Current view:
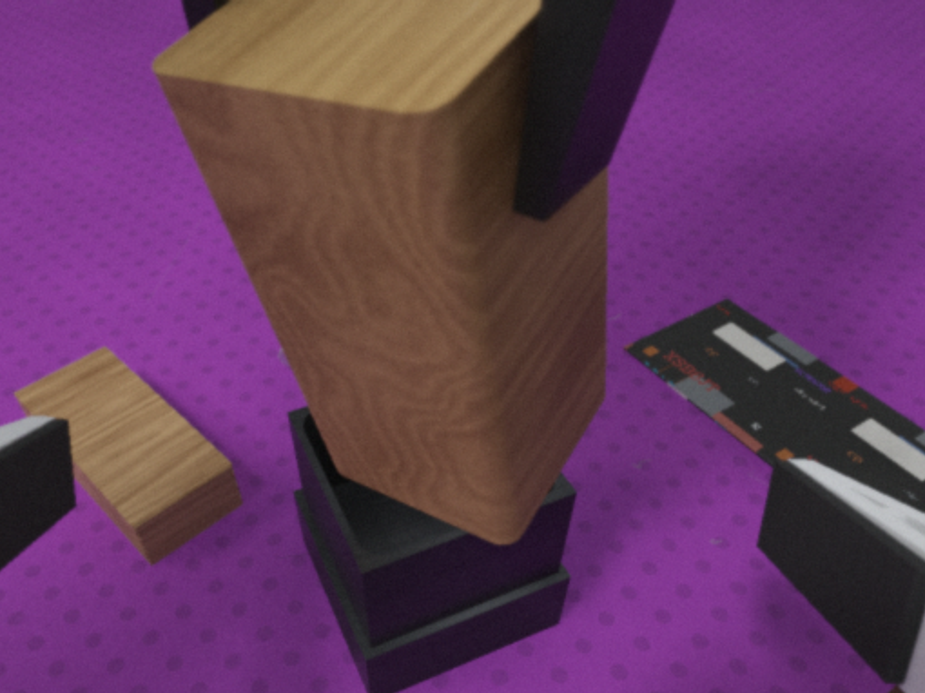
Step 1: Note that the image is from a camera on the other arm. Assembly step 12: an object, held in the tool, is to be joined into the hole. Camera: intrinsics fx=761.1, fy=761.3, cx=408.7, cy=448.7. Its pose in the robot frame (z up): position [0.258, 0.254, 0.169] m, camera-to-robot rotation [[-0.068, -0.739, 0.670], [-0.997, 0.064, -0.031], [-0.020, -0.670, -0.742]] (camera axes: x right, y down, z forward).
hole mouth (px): [424, 450]
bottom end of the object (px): [470, 428]
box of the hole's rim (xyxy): [296, 360, 565, 563]
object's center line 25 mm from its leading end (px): [449, 330]
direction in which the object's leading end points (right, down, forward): [0.19, 0.60, 0.78]
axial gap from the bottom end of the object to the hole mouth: 16.3 mm
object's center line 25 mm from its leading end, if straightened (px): [476, 320]
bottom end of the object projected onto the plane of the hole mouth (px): [466, 484]

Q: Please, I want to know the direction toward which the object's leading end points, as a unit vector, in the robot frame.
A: [0.07, -0.18, -0.98]

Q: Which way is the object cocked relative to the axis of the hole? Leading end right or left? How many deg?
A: 10 degrees right

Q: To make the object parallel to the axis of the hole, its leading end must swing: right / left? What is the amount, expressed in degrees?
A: 10 degrees left

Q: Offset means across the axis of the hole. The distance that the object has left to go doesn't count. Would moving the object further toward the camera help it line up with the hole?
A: No

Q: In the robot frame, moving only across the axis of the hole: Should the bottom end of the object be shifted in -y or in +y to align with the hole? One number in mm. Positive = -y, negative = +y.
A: -7.7

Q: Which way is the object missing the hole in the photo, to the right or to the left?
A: It's missing it to the right.

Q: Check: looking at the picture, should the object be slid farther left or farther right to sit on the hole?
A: Farther left

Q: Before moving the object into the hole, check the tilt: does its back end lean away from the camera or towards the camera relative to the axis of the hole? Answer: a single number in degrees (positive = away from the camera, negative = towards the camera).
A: -5

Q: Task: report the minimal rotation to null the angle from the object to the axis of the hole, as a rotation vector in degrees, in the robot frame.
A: [10, 4, 0]

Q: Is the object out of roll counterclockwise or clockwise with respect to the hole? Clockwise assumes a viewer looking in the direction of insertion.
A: counterclockwise

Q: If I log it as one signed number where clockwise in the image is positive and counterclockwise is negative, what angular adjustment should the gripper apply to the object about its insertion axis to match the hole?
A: 33°
